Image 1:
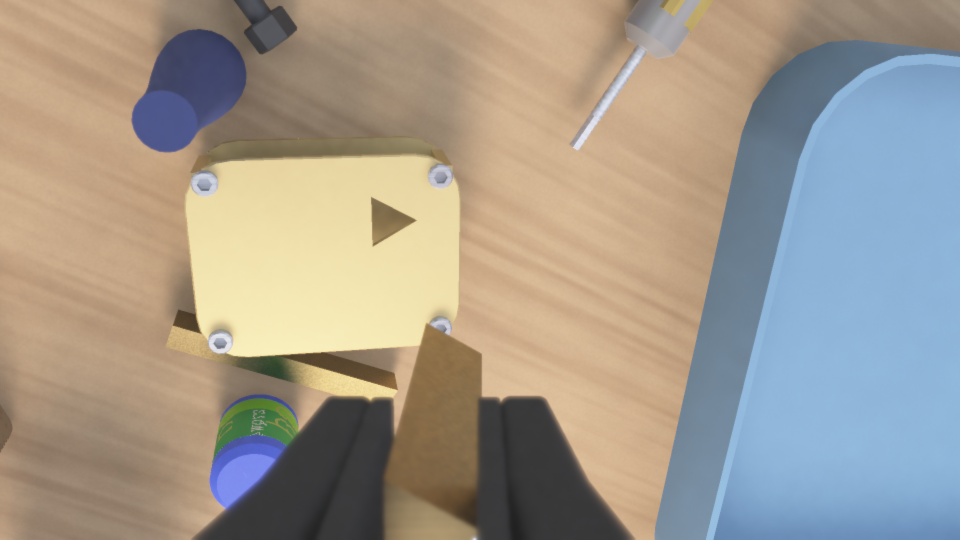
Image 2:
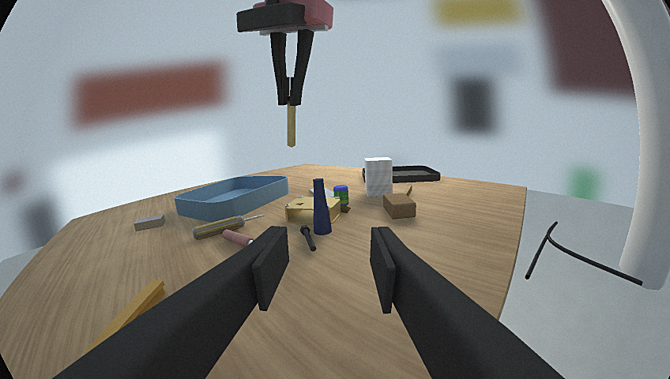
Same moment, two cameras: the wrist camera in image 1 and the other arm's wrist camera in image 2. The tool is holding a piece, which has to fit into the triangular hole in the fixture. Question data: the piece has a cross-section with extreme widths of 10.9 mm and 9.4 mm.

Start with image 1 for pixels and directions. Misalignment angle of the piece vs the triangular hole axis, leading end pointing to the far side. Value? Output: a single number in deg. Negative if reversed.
14
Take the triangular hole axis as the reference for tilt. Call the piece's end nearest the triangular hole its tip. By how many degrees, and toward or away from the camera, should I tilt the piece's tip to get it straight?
14 degrees, toward the camera.
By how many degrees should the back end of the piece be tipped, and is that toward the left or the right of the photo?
7°, toward the right.
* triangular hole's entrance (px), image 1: (387, 221)
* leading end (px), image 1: (444, 353)
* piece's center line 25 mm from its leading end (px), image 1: (437, 400)
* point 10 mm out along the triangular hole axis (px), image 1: (390, 234)
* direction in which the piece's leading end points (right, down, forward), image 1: [0.00, -0.17, 0.99]
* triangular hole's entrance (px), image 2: (300, 204)
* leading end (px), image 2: (291, 146)
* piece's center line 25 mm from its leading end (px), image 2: (291, 127)
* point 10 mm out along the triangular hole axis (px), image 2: (299, 196)
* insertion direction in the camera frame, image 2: [0.06, 0.97, 0.25]
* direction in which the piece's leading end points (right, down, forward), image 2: [-0.06, 0.88, 0.47]
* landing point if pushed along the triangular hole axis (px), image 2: (297, 204)
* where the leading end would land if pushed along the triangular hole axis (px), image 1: (399, 216)
